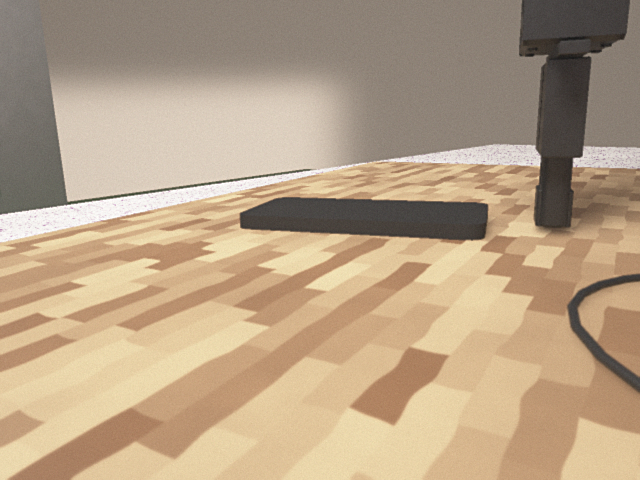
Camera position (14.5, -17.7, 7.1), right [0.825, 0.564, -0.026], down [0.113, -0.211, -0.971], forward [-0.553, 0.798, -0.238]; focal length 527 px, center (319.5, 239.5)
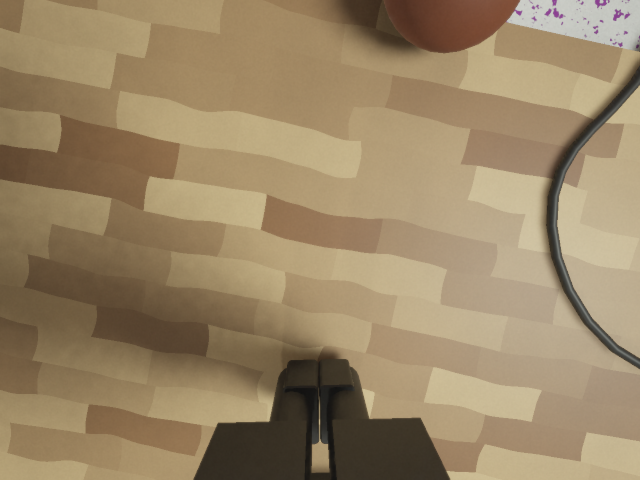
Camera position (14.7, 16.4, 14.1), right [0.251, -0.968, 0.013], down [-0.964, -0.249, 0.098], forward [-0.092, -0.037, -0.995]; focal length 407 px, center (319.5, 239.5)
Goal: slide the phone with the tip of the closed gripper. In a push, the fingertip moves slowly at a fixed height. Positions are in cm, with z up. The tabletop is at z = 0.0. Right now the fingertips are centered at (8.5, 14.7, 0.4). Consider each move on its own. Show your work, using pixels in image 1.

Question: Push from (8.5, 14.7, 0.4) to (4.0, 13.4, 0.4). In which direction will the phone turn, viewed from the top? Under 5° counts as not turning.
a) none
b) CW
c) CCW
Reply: Center of mass: (365, 215)
Path: (551, 223) to (467, 220)
The line of the push goes through the center of mass.
That leaves almost no lever to turn it.
Answer: a

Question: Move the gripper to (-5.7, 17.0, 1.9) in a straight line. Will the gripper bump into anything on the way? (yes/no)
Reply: Path of the gripper's tip: (551, 223) to (359, 179)
Height above the table: 0.4 cm to 1.9 cm
After 3.0 cm, a finger hits the phone at (487, 213).
Answer: yes

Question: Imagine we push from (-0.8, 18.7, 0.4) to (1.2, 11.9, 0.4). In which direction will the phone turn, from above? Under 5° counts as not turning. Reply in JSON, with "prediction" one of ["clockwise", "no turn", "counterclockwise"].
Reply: Center of mass: (365, 215)
Path: (429, 200) to (415, 219)
Looking along the push, its line passes 3.3 cm left of the center of mass.
Pushing on the left turns it clockwise.
Answer: {"prediction": "clockwise"}
